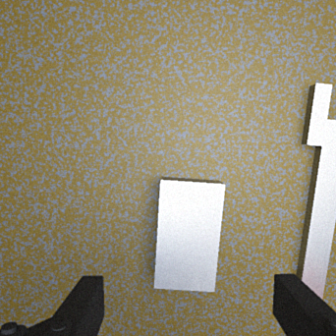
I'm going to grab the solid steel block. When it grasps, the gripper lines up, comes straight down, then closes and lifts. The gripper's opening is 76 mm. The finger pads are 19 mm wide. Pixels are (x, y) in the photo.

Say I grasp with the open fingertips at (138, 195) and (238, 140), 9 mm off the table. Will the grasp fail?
Yes.
